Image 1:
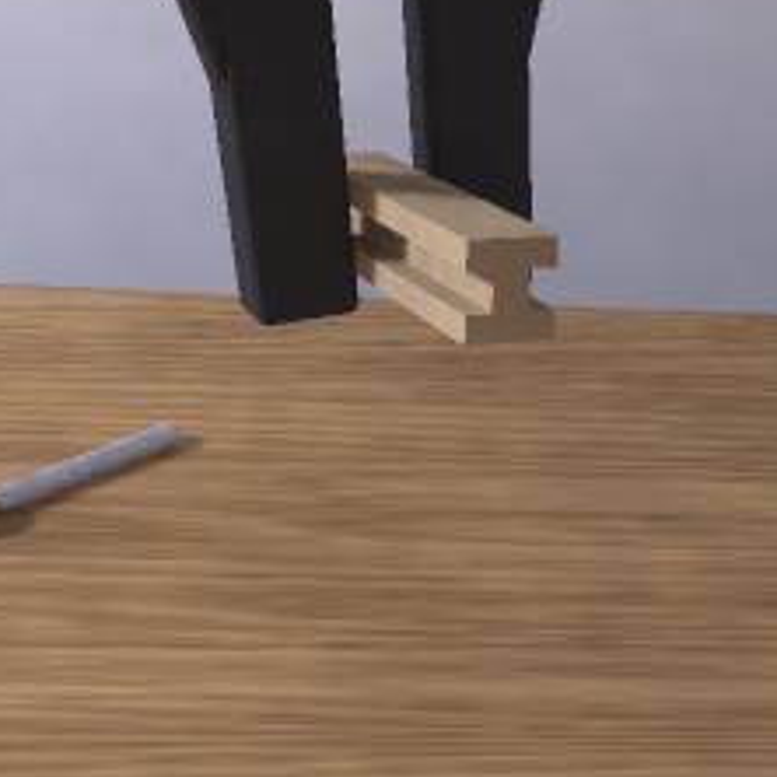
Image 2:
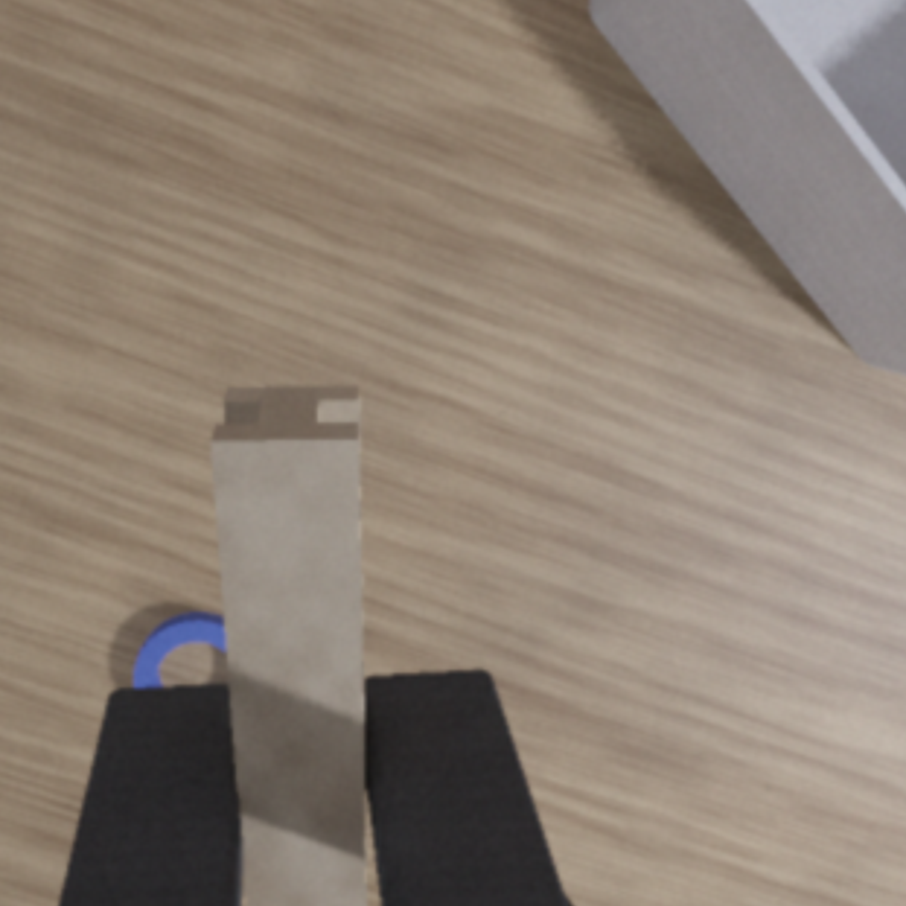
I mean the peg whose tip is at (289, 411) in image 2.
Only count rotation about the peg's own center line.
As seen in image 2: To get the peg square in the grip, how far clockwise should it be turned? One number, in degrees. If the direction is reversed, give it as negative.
-5

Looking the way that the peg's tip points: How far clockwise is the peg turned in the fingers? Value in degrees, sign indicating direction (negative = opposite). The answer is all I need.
-5
